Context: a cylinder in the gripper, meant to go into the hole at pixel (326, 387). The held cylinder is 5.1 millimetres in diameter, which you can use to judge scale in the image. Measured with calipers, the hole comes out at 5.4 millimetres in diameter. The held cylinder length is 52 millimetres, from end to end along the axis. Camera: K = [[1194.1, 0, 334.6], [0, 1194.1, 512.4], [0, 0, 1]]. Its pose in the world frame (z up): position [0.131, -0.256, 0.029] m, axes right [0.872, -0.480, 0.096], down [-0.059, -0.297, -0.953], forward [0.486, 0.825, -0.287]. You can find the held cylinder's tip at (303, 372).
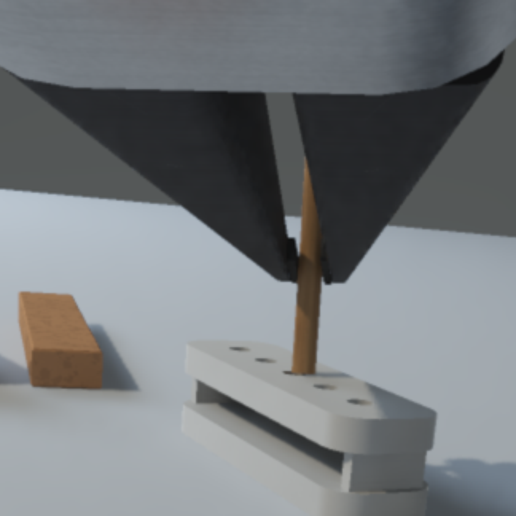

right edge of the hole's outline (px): (339, 388)
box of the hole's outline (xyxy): [312, 384, 339, 389]
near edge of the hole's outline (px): (326, 389)
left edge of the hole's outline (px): (312, 385)
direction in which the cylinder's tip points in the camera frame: [-0.07, 0.98, 0.21]

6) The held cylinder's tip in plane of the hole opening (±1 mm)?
yes
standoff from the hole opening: 0.4 mm
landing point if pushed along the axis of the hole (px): (303, 374)

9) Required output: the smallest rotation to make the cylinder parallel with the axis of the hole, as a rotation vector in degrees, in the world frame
[5, -1, 0]

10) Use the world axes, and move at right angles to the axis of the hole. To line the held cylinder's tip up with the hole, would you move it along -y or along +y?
-y

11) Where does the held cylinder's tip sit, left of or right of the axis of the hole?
left

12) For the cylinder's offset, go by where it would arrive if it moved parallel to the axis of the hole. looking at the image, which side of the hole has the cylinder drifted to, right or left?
left

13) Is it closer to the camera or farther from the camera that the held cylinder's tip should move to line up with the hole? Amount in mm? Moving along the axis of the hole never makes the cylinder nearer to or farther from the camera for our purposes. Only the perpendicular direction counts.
closer, 11.8 mm

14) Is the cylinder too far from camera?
Yes

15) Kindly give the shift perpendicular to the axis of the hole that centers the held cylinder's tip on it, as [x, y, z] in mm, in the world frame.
[-1.4, -12.6, 0.0]
